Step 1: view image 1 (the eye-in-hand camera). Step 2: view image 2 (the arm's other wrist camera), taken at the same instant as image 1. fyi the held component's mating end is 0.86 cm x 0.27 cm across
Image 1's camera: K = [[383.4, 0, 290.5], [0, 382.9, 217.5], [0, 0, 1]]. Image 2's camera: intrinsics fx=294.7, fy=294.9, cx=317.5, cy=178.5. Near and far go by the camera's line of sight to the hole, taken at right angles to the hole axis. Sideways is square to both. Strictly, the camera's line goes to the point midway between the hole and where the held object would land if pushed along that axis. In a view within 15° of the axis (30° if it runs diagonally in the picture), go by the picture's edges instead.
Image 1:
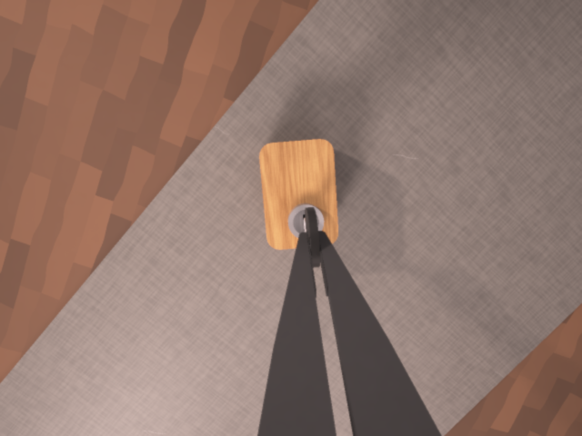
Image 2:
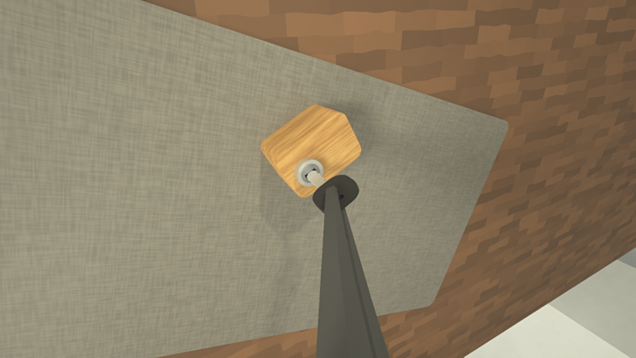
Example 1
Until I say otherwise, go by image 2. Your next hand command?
It's lined up and straight, so push it straight in.
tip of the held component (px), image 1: [306, 222]
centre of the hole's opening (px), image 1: [306, 222]
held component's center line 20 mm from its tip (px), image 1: [309, 229]
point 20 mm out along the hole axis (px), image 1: [308, 229]
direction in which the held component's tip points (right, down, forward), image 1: [-0.04, -0.18, 0.98]
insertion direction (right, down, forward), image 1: [-0.03, -0.18, 0.98]
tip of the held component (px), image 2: [310, 173]
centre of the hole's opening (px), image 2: [310, 173]
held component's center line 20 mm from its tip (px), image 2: [323, 184]
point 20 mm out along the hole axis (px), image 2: [323, 183]
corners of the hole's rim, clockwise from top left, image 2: [304, 175], [314, 167], [316, 171], [306, 178]
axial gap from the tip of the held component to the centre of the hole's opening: 0 mm
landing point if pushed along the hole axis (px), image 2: [310, 173]
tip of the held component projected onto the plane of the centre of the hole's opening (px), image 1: [306, 222]
